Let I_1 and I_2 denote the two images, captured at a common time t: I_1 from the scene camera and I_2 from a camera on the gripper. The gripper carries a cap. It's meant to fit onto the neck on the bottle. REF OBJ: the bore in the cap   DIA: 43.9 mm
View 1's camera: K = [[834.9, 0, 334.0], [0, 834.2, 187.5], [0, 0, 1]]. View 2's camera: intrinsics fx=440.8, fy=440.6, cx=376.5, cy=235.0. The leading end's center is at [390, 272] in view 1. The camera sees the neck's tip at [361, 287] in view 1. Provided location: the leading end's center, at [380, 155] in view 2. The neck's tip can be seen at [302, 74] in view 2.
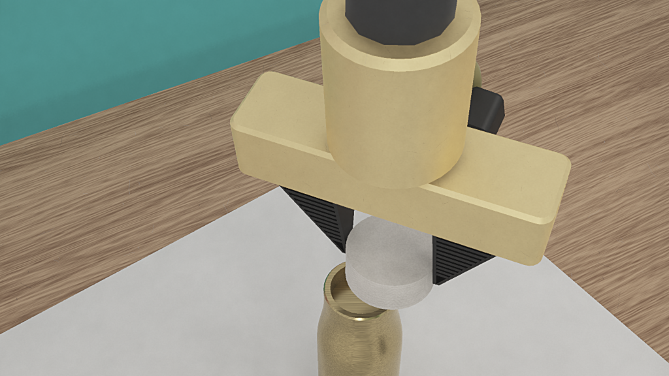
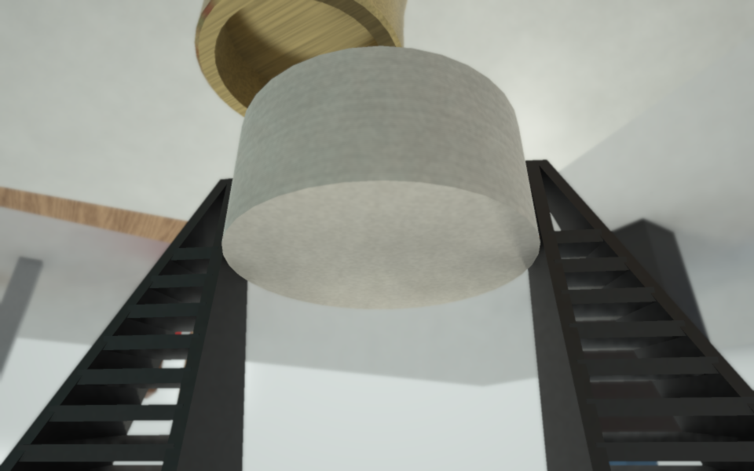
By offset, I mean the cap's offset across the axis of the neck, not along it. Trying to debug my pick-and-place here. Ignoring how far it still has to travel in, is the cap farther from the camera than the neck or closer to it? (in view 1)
Closer
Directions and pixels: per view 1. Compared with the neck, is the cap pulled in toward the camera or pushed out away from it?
Pulled in
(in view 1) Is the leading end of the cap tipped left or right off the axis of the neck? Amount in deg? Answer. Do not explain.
0°
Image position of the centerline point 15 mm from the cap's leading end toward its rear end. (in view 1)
[391, 255]
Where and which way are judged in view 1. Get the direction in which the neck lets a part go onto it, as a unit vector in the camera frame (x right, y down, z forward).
[0.01, 0.68, 0.74]
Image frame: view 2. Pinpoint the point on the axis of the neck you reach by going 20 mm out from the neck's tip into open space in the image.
[294, 154]
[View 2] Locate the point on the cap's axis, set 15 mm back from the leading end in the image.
[380, 230]
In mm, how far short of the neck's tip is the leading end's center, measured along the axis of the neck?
21.9 mm
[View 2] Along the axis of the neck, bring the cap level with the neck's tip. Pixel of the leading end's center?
[380, 66]
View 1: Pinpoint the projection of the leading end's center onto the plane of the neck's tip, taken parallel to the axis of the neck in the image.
[388, 296]
